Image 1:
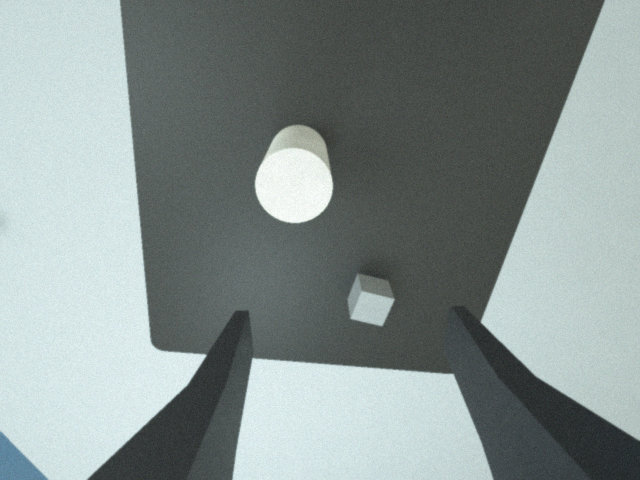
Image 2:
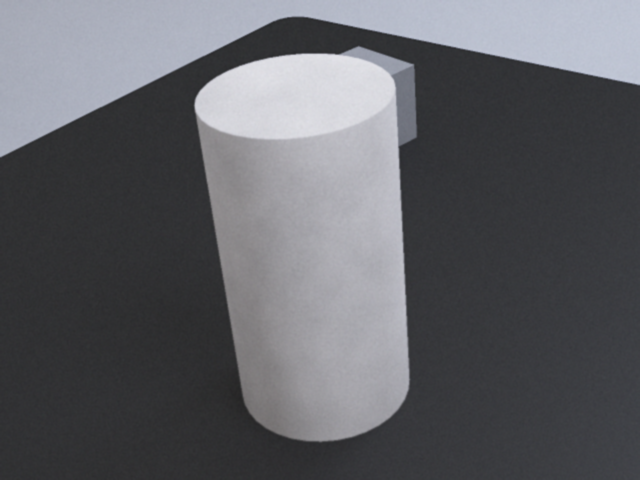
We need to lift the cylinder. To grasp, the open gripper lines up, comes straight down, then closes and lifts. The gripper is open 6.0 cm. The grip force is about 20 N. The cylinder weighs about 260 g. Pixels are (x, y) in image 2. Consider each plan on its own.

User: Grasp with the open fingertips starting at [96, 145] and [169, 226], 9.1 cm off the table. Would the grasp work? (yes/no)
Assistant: no

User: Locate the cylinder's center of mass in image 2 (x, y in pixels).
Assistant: [311, 250]

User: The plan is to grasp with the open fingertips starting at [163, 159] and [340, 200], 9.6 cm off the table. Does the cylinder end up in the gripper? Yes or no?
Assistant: No
